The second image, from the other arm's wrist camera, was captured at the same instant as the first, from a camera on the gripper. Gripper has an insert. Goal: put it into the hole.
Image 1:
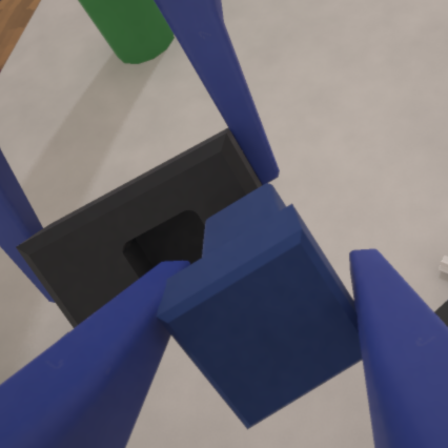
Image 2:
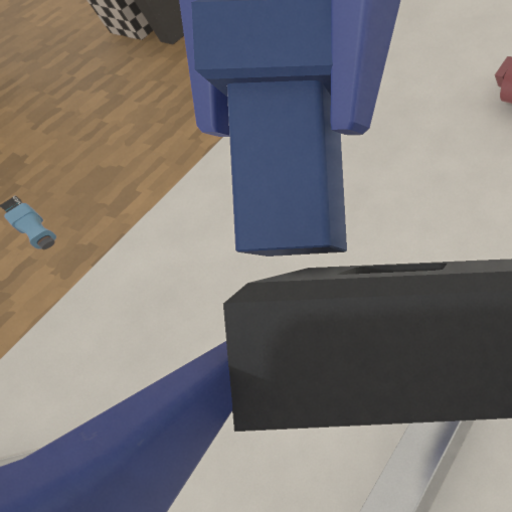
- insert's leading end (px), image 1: (257, 231)
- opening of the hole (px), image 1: (177, 261)
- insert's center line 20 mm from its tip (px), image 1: (264, 278)
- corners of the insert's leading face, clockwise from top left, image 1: (202, 221), (269, 180), (309, 241), (245, 280)
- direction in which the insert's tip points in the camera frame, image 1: [-0.17, -0.28, 0.94]
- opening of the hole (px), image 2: (396, 268)
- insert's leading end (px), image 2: (295, 252)
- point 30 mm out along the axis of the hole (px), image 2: (385, 75)
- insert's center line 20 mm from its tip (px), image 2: (289, 129)
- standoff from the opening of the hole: 3.2 mm
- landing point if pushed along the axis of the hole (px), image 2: (297, 271)
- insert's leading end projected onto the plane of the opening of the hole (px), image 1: (257, 226)

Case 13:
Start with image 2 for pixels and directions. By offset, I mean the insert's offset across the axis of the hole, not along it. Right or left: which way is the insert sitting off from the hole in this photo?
left

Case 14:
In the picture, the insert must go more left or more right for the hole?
More right

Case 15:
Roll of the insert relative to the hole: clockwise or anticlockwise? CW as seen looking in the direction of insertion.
anticlockwise

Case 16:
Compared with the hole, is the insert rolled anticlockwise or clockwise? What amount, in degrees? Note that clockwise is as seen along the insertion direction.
anticlockwise, 2.6°

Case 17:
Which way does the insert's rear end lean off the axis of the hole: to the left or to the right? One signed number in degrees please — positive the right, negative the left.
+0.6

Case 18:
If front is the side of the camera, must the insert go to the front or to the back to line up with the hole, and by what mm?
To the front, 5.3 mm.

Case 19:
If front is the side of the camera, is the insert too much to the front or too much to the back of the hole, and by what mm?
Too much to the back, 5.3 mm.

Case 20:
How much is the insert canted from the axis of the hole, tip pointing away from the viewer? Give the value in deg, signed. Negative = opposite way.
-6.1

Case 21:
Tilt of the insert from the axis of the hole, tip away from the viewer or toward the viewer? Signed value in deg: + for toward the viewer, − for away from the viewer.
+6.1

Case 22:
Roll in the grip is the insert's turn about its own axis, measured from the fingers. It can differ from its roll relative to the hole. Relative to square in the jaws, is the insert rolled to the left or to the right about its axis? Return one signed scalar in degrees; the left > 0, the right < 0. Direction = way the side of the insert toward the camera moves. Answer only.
-26.4

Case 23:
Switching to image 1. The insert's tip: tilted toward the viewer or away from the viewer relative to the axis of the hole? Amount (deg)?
toward, 3.7°

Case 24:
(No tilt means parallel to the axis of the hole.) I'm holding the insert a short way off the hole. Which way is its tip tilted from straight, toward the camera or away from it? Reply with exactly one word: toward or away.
toward
